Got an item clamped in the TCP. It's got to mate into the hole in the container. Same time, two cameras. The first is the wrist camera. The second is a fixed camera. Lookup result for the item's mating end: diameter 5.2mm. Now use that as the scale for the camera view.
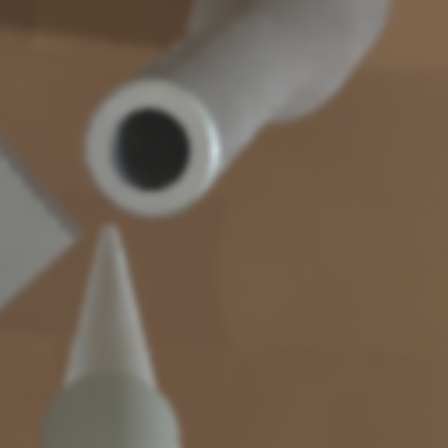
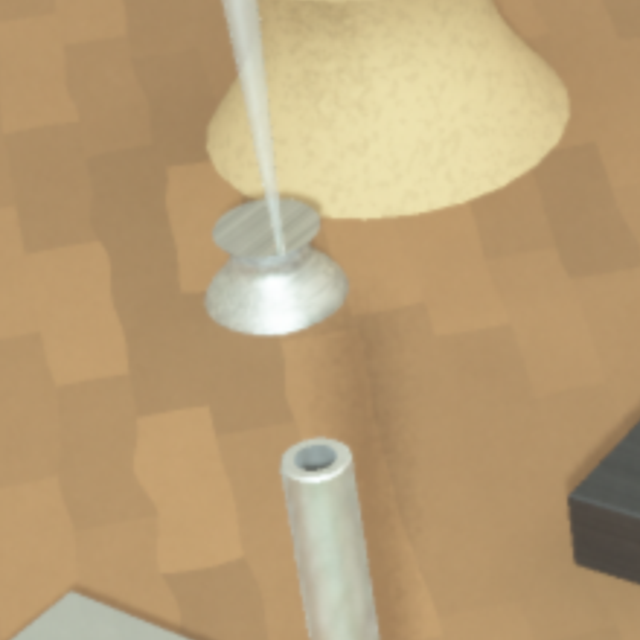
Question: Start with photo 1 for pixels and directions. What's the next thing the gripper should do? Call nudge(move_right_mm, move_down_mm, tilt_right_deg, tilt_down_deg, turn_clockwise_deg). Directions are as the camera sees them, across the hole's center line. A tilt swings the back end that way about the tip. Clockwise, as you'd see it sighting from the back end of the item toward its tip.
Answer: nudge(-2.6, -0.4, -9, -1, 0)

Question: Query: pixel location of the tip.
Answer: (109, 233)

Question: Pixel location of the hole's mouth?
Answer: (149, 150)

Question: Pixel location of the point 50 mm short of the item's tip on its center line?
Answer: (109, 414)

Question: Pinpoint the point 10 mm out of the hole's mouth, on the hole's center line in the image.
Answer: (129, 169)

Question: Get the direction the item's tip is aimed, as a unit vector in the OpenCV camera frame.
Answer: [0.00, -0.32, 0.95]

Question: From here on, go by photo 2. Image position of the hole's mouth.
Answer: (315, 457)

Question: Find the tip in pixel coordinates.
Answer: (281, 254)

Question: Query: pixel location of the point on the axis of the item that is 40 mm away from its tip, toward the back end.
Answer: (242, 14)

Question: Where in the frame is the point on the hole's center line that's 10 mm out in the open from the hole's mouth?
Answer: (306, 399)

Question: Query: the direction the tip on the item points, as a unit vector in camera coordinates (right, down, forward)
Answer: [0.03, 0.70, 0.71]

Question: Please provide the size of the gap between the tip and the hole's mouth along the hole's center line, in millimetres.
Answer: 35.4 mm

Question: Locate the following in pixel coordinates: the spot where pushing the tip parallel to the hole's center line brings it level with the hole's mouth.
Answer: (315, 469)

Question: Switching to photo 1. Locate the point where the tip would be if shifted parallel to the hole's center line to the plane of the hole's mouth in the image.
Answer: (185, 155)

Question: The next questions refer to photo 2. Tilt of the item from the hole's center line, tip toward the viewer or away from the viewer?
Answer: away

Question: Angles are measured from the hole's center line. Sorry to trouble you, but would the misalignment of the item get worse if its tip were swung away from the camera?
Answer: Yes

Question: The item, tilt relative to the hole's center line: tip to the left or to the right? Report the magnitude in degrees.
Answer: 0°

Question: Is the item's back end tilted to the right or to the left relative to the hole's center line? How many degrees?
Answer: 0°
